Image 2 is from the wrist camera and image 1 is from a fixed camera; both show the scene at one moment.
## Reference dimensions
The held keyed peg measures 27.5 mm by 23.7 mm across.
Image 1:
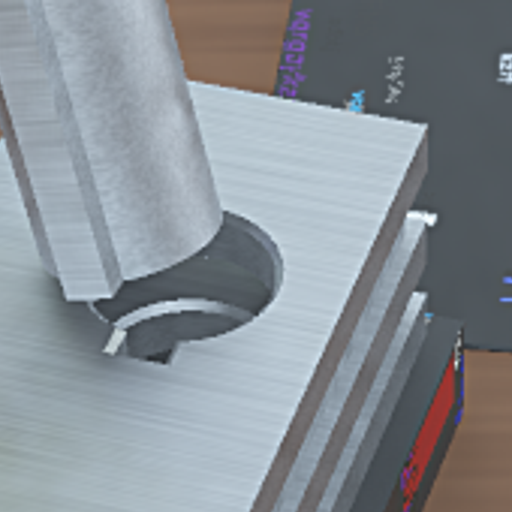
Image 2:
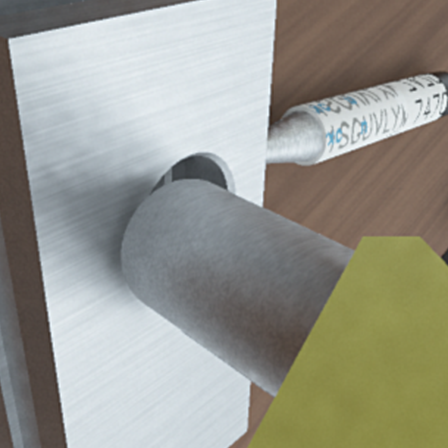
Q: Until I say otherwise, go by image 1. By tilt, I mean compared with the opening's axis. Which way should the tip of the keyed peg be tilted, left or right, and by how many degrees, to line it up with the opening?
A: Left, 11 degrees
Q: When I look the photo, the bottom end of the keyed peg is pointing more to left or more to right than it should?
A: right
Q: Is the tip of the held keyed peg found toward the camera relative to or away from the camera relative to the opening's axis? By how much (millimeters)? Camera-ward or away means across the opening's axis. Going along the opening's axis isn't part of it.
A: Away, 2.1 mm
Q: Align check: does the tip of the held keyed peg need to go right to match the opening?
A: Yes
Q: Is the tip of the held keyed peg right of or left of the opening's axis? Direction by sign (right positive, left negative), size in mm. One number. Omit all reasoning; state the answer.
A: -5.9
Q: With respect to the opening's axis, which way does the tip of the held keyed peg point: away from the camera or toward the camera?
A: Toward
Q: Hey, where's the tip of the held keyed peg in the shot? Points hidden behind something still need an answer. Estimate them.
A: (131, 236)
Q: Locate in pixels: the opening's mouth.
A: (180, 272)
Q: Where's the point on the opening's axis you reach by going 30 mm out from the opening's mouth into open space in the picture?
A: (168, 79)
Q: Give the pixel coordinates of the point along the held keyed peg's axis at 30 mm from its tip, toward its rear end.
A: (68, 15)
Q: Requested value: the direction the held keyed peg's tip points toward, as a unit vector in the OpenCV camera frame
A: [0.21, 0.77, 0.61]
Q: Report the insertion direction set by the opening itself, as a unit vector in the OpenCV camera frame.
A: [0.00, 0.62, 0.78]
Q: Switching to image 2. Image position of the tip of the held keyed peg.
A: (184, 247)
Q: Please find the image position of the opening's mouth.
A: (189, 224)
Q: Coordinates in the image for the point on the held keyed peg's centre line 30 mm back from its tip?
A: (296, 313)
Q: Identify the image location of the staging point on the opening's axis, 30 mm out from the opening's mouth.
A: (328, 290)
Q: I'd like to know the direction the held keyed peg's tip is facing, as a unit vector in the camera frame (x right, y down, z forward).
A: [-0.68, -0.42, 0.60]
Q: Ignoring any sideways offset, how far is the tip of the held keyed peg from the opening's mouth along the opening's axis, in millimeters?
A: 4.6 mm
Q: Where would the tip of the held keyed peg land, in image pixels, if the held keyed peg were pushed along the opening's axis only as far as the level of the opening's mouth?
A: (164, 237)
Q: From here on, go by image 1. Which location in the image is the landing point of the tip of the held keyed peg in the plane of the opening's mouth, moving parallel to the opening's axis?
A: (134, 263)
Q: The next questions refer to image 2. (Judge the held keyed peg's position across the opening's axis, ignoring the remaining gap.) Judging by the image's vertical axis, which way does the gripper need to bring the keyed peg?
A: Up
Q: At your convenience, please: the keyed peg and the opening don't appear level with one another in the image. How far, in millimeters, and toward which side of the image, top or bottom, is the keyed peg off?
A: Toward the bottom, 4.0 mm
